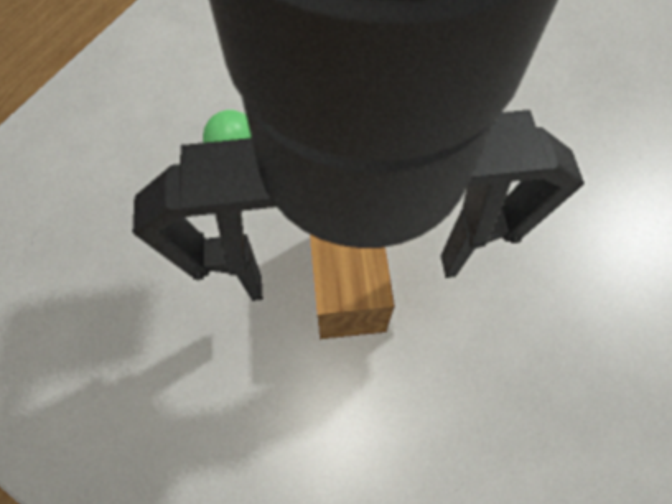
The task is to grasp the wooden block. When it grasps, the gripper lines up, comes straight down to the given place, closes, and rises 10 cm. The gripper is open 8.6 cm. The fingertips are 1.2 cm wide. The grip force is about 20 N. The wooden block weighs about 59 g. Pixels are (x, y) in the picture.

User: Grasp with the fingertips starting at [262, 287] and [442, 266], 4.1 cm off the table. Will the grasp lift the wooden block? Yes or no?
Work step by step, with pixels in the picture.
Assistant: Way in: clear.
The fingers overlap it by 0.8 cm from their tips.
Width at the pads: 3.4 cm
Once gripped, the pads press on it head-on.
Weight: about 59 g
Center of mass: [347, 267], 1.1 cm horizontally from the middle of where it's gripped
The pads can hold that.
Answer: Yes
